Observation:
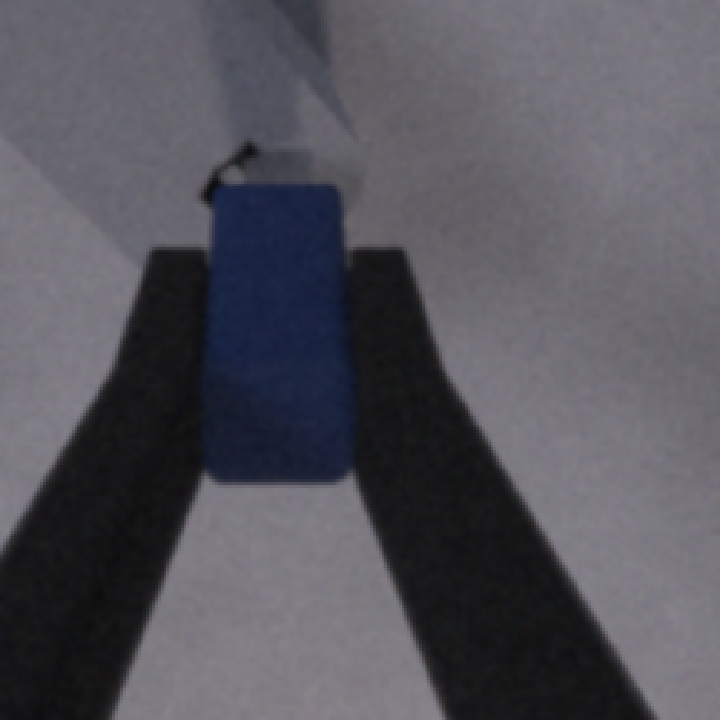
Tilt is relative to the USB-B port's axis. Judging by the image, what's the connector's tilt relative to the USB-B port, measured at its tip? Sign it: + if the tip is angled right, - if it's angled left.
7.8°
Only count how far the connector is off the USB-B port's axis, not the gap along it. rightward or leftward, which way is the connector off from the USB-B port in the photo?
rightward
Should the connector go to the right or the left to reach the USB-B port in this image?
The left
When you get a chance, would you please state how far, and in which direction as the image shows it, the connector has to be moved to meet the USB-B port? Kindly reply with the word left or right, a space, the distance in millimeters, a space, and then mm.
left 3.7 mm
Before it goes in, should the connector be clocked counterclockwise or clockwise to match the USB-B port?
counterclockwise
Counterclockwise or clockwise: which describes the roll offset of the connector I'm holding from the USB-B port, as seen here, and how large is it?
Clockwise, 38.4°.
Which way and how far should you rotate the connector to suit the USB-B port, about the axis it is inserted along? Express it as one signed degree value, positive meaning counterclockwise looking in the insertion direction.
+38.4°
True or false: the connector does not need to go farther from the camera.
False
